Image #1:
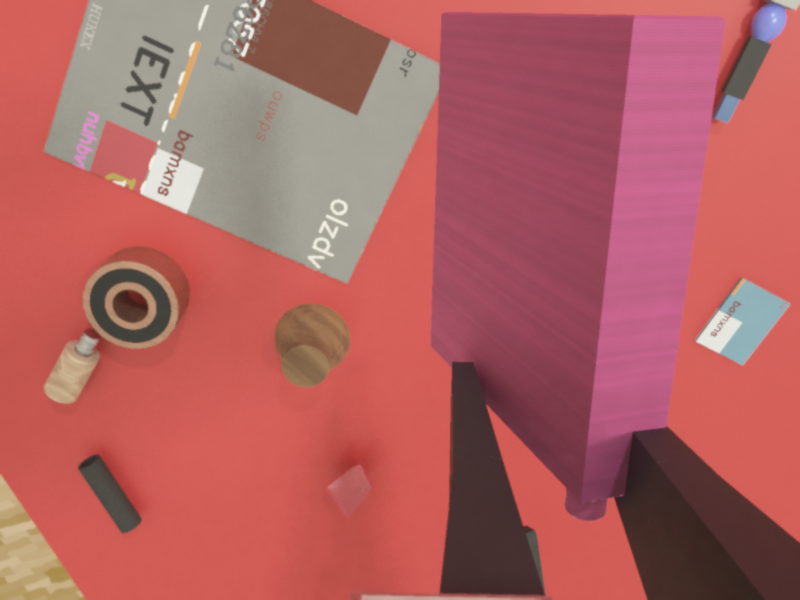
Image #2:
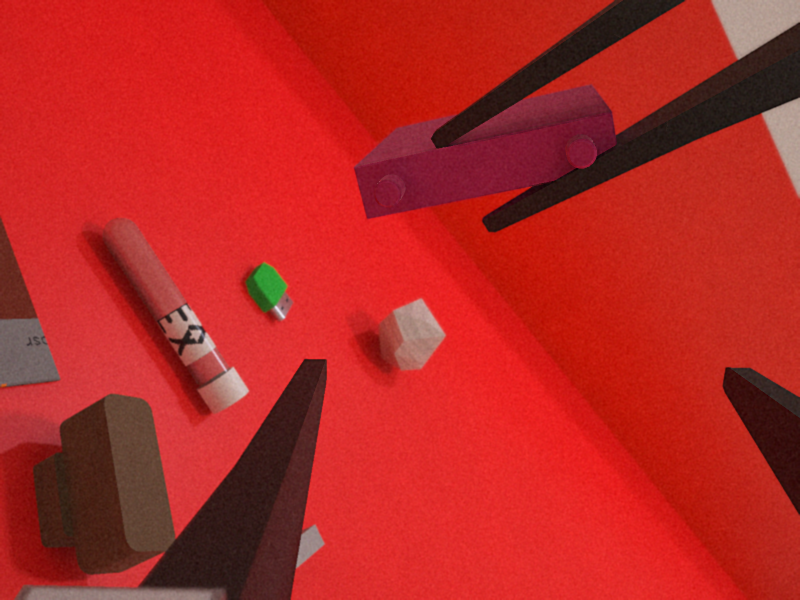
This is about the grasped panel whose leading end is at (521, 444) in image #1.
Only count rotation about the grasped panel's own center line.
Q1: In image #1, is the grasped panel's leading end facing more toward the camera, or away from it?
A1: away
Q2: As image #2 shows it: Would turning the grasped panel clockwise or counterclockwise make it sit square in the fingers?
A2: counterclockwise
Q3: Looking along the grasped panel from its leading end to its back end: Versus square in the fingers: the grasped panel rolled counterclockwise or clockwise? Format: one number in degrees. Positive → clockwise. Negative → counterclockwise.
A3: +19
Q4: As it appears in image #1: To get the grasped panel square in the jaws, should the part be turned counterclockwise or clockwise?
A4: clockwise
